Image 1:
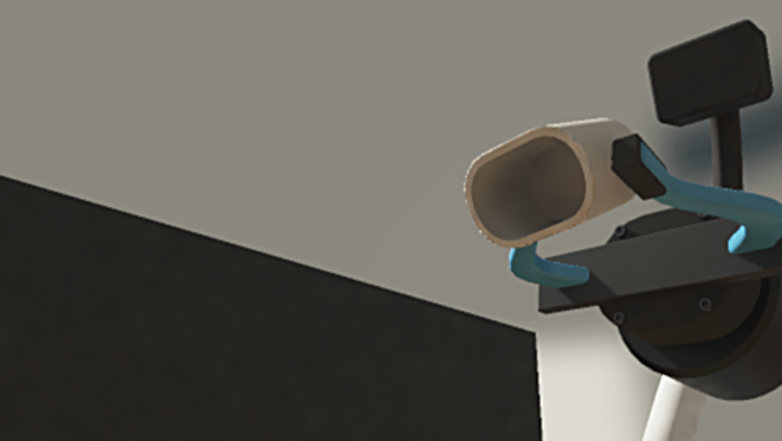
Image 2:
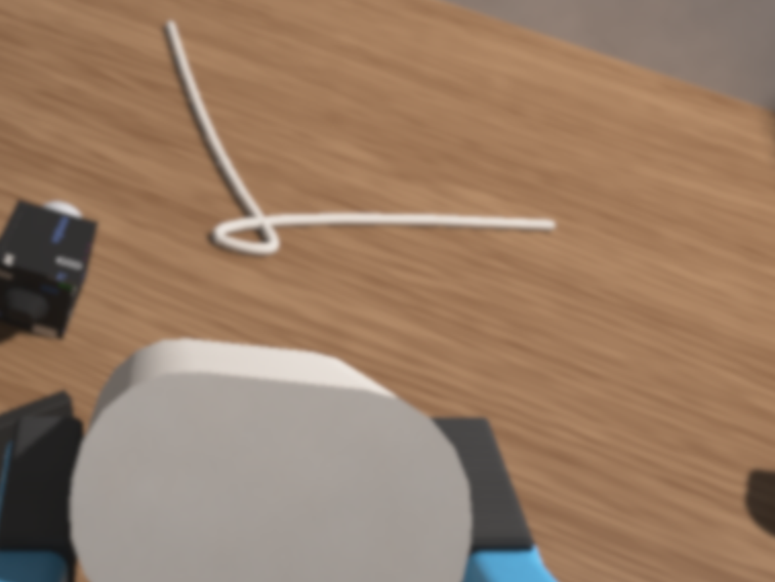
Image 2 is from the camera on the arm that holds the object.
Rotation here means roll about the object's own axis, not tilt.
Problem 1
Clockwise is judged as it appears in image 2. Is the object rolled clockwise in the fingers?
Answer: yes
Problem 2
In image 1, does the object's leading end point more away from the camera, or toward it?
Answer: toward
